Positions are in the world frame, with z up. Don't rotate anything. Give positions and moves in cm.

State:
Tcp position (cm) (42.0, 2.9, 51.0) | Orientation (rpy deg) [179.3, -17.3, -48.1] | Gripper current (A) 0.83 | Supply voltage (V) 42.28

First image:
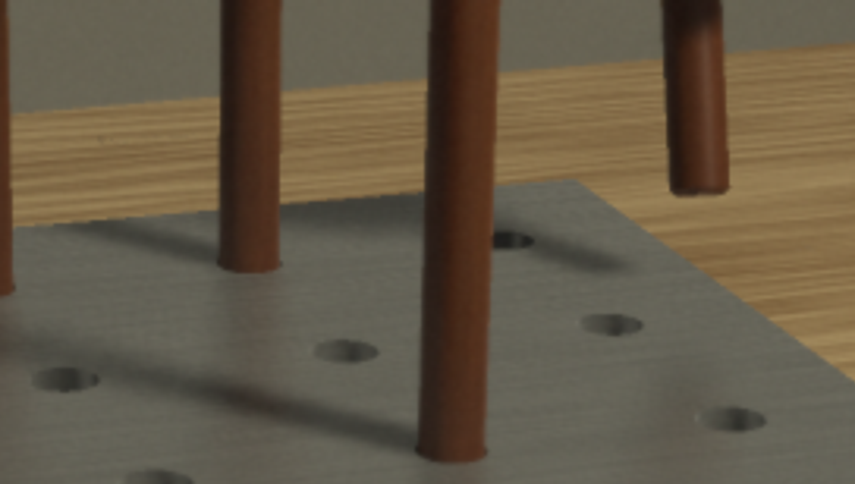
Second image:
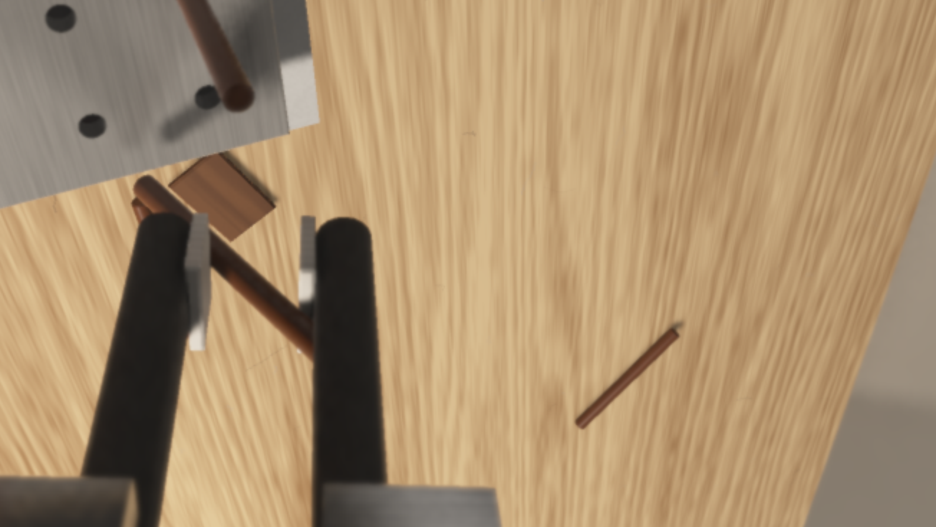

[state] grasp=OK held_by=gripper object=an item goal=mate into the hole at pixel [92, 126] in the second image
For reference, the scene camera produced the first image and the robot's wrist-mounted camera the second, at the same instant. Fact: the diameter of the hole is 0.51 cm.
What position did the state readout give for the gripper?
(42.0, 2.9, 51.0)
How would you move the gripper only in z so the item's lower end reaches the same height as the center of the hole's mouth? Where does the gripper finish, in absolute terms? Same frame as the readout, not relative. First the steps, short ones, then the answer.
Now at (42.0, 2.9, 51.0)
Move by (0.0, 0.0, -0.8)
x: 42.0 + 0.0 = 42.0
y: 2.9 + 0.0 = 2.9
z: 51.0 - 0.8 = 50.2
So: (42.0, 2.9, 50.2)
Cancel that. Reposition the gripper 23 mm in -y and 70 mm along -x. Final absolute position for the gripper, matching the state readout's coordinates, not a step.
(35.0, 0.6, 51.0)
